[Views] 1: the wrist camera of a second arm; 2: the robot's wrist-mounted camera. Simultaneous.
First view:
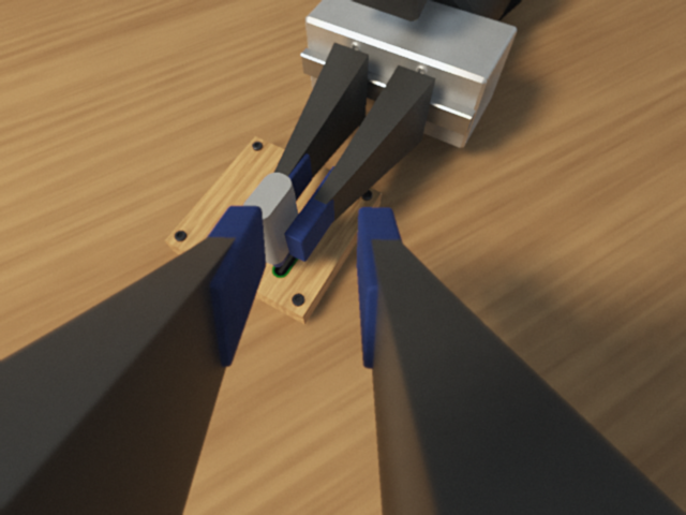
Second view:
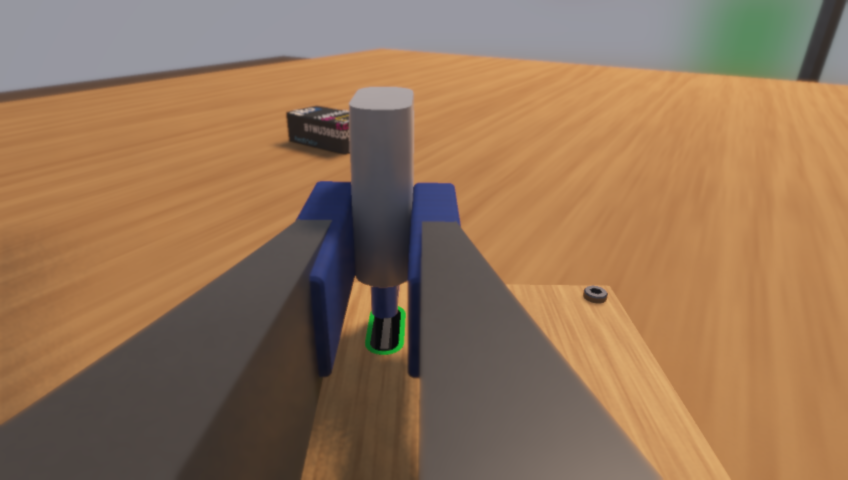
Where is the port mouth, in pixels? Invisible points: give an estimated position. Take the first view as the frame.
(287, 260)
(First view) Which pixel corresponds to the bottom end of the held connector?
(284, 252)
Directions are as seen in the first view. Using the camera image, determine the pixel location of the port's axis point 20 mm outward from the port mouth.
(280, 239)
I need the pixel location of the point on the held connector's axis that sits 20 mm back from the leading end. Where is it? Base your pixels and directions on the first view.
(277, 229)
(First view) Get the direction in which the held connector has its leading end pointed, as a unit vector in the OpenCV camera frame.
[0.02, 0.47, 0.89]
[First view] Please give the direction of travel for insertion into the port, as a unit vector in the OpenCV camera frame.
[0.01, 0.46, 0.89]
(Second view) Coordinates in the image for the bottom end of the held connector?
(386, 298)
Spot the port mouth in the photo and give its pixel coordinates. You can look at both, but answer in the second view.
(386, 327)
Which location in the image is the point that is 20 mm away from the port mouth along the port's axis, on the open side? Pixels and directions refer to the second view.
(384, 248)
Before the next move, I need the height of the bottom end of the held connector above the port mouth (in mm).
8
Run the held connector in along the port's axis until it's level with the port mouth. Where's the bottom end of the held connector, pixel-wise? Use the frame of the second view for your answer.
(386, 327)
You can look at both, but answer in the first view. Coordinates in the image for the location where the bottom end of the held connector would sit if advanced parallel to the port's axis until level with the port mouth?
(286, 260)
